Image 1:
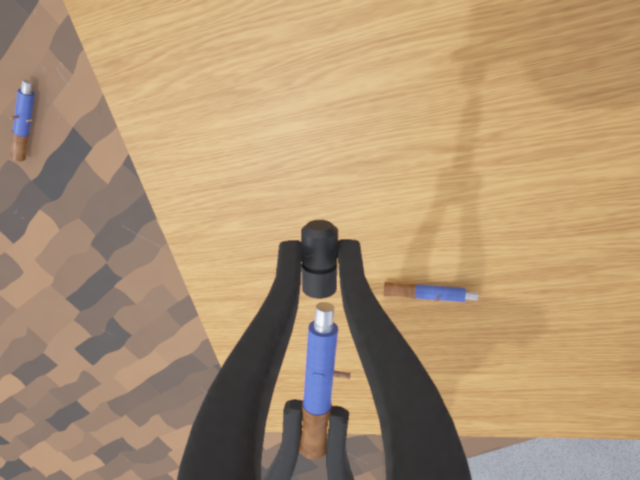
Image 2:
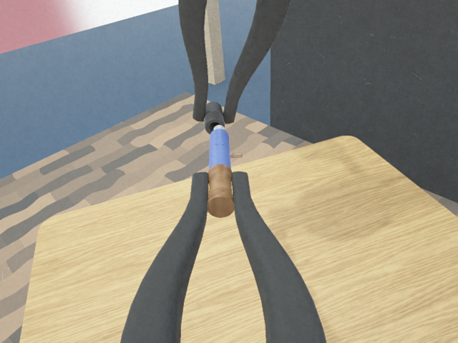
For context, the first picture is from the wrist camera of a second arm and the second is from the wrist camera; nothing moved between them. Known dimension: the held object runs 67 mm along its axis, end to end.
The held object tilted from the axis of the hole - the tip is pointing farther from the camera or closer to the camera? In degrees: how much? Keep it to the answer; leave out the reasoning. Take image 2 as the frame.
3 degrees farther

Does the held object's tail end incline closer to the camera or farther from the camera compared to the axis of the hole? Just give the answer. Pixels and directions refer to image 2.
closer

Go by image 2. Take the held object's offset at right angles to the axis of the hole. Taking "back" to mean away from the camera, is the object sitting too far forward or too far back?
too far forward

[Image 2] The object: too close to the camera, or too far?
Too close

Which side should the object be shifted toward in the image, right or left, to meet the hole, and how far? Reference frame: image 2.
Left, 2.3 mm

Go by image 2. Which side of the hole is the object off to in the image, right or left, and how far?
Right, 2.3 mm

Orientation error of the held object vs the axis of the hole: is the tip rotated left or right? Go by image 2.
right

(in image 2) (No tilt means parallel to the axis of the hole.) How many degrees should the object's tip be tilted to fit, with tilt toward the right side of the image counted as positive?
-3°
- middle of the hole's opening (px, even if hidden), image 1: [319, 289]
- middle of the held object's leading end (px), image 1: [325, 306]
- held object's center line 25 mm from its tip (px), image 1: [320, 365]
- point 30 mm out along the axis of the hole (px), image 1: [318, 357]
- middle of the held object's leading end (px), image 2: [219, 129]
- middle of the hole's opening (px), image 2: [214, 127]
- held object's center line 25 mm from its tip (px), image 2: [219, 152]
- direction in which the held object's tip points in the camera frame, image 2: [-0.03, -0.57, 0.82]
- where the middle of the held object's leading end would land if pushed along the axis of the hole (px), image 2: [218, 124]
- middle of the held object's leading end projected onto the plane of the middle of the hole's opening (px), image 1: [325, 292]

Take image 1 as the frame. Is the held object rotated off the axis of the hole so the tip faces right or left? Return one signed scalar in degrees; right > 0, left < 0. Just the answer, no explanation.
3

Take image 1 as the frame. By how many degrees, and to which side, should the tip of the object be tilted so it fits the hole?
3° to the left

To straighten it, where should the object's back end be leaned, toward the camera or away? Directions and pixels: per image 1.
It should be leaned away from the camera.

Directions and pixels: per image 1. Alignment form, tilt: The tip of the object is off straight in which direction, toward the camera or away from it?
The tip is off straight by 3° away from the camera.
